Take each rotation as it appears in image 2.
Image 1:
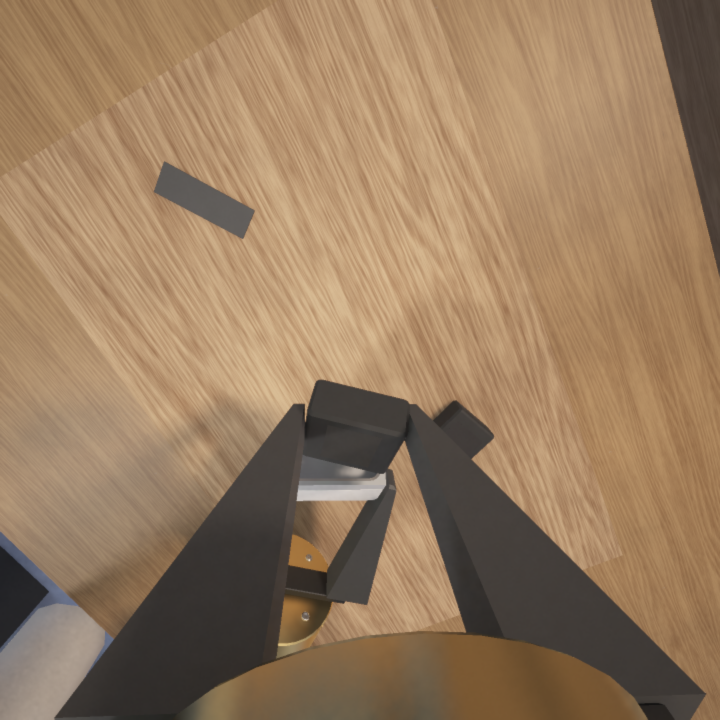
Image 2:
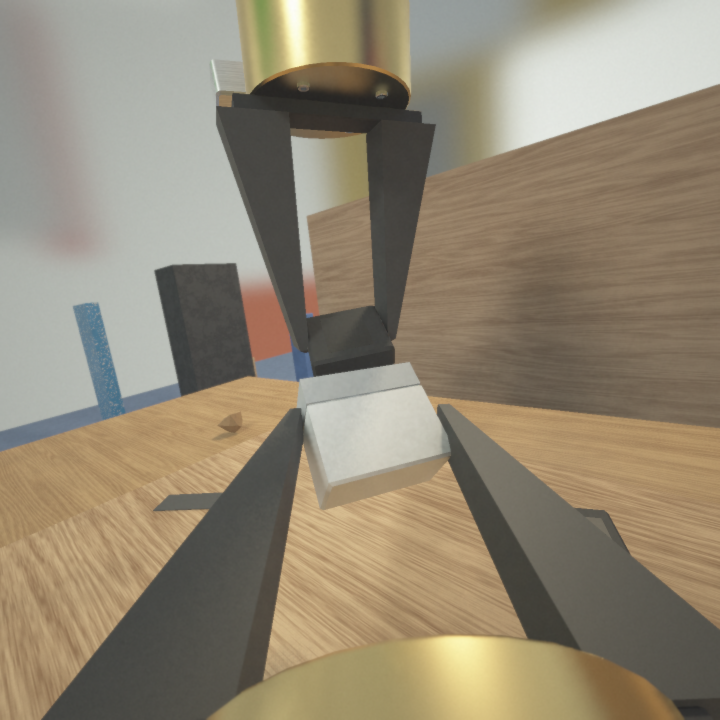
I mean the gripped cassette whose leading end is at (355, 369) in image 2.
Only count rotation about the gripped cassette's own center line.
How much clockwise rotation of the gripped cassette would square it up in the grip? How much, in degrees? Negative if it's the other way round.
11
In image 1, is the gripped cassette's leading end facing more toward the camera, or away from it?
away
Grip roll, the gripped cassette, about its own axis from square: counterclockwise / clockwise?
counterclockwise
